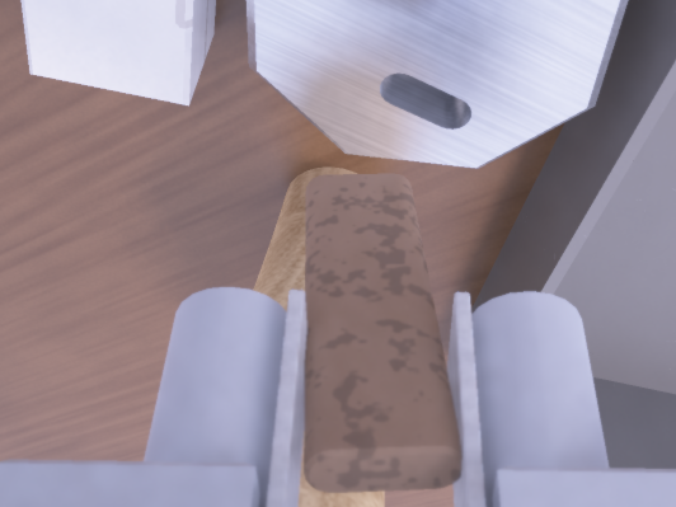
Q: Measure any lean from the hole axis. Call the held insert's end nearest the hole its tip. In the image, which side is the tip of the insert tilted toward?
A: Left

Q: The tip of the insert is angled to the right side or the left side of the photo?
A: It is angled to the left side.

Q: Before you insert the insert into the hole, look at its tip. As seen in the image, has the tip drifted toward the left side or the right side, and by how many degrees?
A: The left side, 7.2 degrees

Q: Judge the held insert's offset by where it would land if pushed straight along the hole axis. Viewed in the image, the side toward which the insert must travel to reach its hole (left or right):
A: Right

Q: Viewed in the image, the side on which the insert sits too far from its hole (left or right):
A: Left

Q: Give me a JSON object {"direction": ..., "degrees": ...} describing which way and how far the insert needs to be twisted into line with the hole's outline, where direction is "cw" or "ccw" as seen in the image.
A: {"direction": "cw", "degrees": 26.2}

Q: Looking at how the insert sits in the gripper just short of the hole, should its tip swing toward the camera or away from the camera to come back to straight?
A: Its tip should swing 16.6° toward the camera.

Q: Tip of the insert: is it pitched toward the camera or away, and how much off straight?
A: Away, 16.6°

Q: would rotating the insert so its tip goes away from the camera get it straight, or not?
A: no

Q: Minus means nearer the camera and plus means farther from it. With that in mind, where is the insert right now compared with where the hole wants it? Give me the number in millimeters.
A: -3.5 mm

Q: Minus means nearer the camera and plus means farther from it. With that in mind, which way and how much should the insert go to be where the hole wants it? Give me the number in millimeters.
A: +3.5 mm
